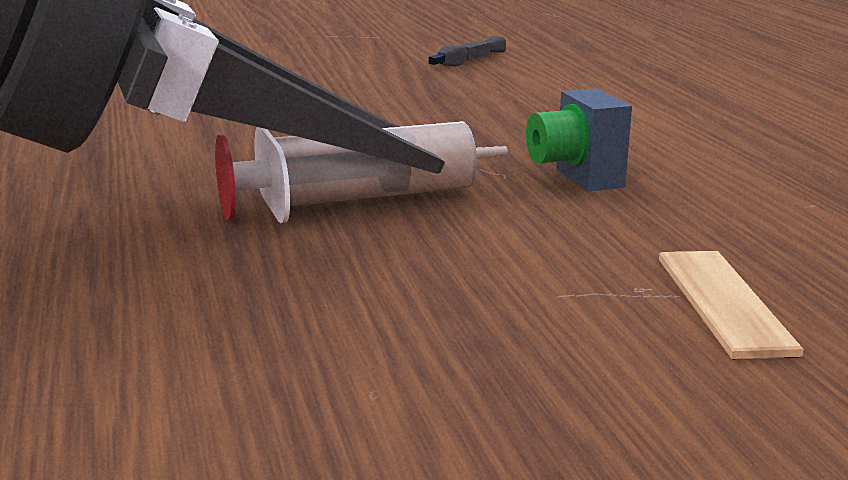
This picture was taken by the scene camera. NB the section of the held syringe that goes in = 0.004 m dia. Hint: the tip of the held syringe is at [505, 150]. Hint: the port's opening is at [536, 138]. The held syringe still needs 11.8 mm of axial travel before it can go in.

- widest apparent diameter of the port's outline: 18 px
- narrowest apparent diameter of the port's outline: 7 px
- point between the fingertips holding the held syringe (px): [425, 153]
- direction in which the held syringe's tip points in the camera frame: [0.94, -0.11, 0.32]
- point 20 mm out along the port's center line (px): [483, 143]
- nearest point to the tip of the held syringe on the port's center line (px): [505, 141]
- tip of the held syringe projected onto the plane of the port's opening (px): [536, 147]
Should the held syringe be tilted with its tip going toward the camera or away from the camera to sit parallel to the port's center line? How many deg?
0 degrees
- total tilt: 0 degrees
